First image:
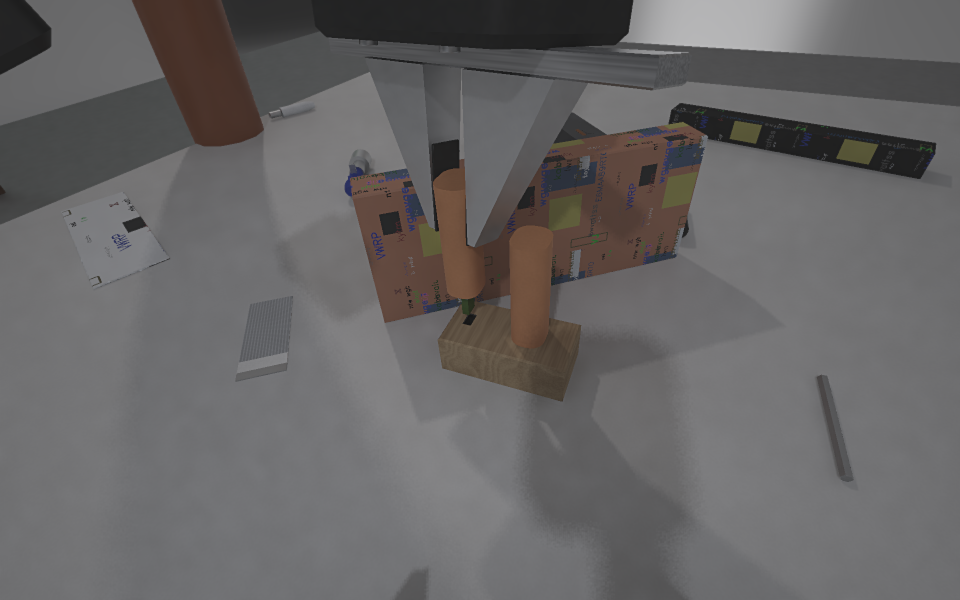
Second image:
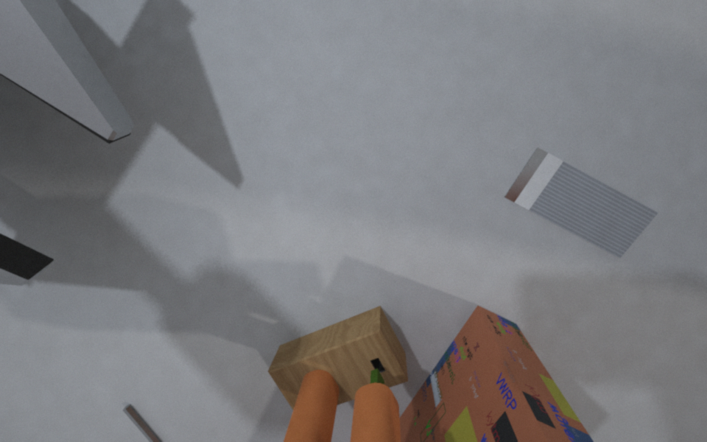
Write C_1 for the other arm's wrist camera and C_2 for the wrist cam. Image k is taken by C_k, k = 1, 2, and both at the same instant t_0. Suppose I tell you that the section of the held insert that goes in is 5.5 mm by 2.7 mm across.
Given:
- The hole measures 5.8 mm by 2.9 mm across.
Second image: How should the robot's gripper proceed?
It's lined up and straight, so push it straight in.
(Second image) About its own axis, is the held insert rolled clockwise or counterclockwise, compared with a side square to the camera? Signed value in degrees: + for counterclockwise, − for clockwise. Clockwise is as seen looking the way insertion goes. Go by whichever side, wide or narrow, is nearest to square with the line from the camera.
+27
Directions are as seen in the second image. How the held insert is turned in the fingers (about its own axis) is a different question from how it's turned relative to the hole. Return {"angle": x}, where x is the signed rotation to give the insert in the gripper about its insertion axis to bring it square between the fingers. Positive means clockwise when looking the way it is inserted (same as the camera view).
{"angle": 24}
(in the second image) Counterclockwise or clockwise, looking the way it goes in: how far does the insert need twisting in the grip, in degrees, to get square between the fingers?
clockwise, 24 degrees
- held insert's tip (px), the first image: [468, 310]
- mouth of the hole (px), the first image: [469, 319]
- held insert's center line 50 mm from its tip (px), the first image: [457, 190]
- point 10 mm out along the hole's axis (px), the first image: [467, 299]
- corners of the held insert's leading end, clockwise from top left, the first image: [468, 304], [474, 306], [469, 315], [462, 313]
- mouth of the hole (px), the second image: [377, 365]
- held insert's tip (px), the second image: [377, 375]
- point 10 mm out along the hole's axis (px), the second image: [377, 386]
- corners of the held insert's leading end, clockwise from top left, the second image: [370, 370], [377, 368], [384, 379], [377, 382]
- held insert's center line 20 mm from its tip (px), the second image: [376, 423]
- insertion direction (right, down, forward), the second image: [0.09, -0.28, 0.95]
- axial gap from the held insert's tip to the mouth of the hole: 5 mm
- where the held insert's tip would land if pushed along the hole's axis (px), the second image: [377, 365]
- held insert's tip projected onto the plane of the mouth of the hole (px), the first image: [469, 319]
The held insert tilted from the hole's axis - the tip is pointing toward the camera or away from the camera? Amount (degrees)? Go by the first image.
0 degrees
